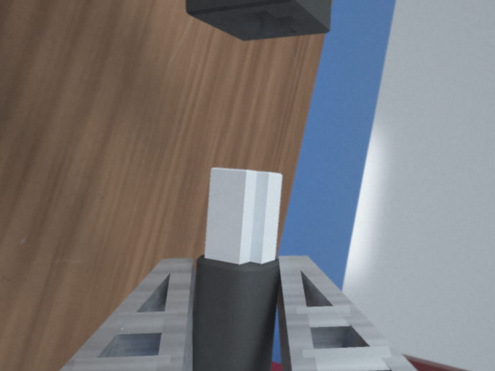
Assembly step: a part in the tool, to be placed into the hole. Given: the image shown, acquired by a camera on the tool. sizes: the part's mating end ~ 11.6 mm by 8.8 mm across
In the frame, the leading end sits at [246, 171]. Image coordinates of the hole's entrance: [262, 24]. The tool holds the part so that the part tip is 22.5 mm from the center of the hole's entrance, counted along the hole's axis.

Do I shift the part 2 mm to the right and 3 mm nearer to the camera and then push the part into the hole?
Not yet. Tilt the part's rear end 4° to the right and 6° further from the camera, pivoting on its leading end. Then make that move, and push it straight in.
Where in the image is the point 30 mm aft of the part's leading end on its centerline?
[233, 341]
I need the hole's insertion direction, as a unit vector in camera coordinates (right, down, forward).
[0.02, -0.98, -0.18]
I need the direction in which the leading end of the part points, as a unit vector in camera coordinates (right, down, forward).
[0.08, -0.99, -0.08]
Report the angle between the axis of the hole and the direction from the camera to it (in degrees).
75°
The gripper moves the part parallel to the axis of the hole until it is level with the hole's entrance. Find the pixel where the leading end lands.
[247, 29]
